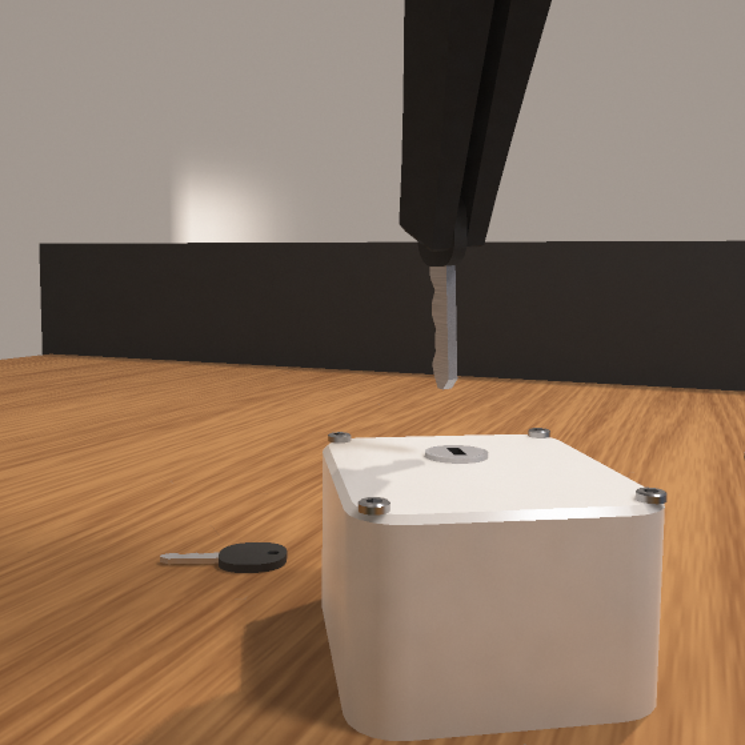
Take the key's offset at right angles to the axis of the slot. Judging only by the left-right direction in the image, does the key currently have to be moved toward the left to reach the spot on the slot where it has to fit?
No
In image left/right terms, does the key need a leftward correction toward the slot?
No
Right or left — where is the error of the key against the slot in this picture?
Left
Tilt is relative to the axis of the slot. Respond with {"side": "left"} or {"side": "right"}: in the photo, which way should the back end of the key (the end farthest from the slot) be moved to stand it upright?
{"side": "right"}
